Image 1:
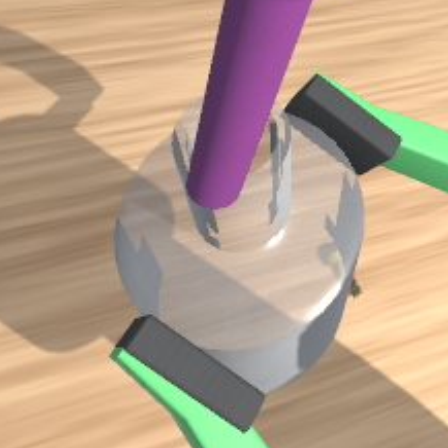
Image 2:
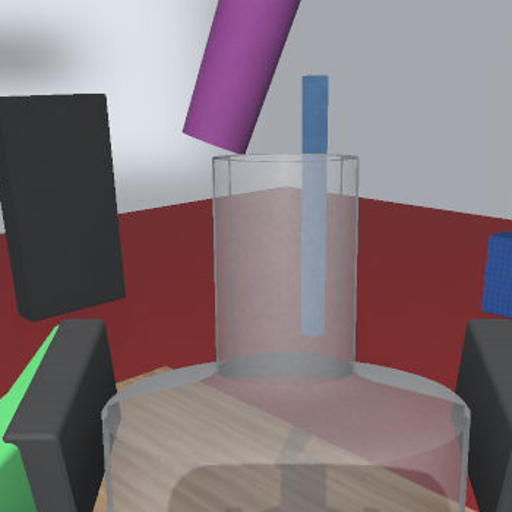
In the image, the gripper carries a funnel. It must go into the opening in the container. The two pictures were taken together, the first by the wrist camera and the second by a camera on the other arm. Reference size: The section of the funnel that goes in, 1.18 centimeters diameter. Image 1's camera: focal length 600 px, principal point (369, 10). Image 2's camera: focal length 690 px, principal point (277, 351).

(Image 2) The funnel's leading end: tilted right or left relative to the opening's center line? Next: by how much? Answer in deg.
left, 19.8°

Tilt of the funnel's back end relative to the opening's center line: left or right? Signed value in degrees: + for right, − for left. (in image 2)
+19.8

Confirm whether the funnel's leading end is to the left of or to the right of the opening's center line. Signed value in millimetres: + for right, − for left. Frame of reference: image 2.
-10.5

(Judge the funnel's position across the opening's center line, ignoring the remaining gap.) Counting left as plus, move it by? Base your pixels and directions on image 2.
-10.5 mm

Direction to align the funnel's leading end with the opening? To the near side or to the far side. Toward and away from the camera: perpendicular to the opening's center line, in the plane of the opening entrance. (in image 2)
far side

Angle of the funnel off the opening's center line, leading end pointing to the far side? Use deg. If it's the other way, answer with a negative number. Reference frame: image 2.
+5.8
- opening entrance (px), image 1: (232, 136)
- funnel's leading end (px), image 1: (213, 186)
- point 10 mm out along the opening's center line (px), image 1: (228, 108)
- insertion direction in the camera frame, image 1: [-0.10, 0.64, 0.76]
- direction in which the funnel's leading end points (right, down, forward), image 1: [-0.32, 0.79, 0.52]
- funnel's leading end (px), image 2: (213, 143)
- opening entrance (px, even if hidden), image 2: (285, 158)
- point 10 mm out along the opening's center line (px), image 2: (285, 86)
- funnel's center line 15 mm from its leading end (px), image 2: (248, 36)
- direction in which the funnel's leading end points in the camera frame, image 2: [-0.34, 0.90, 0.28]
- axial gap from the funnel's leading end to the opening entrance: 1.8 mm
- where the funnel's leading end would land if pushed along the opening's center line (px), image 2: (213, 156)
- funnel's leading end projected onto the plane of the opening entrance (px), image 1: (214, 190)
